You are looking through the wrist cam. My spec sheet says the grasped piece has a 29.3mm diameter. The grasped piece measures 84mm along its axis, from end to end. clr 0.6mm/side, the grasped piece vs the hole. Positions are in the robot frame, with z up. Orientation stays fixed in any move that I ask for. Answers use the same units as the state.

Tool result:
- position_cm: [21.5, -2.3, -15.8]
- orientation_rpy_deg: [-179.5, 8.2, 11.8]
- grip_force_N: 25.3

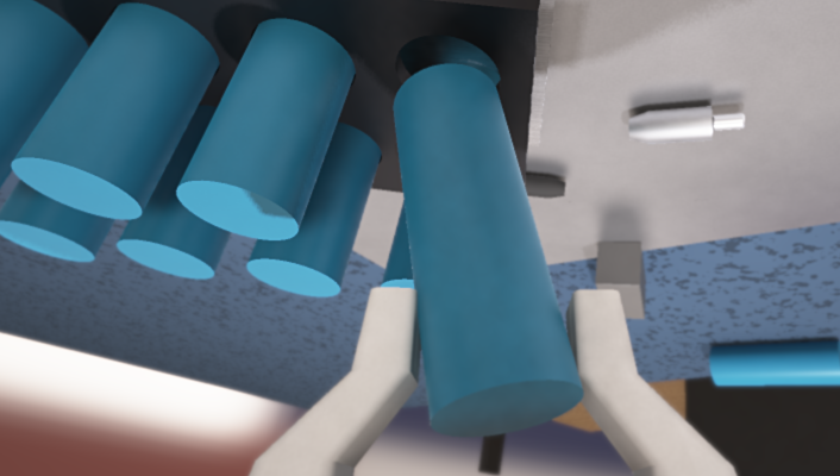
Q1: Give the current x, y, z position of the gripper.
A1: [21.5, -2.3, -15.8]
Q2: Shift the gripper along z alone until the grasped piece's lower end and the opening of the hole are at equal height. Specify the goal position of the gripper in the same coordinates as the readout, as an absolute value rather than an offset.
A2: [21.5, -2.3, -16.9]
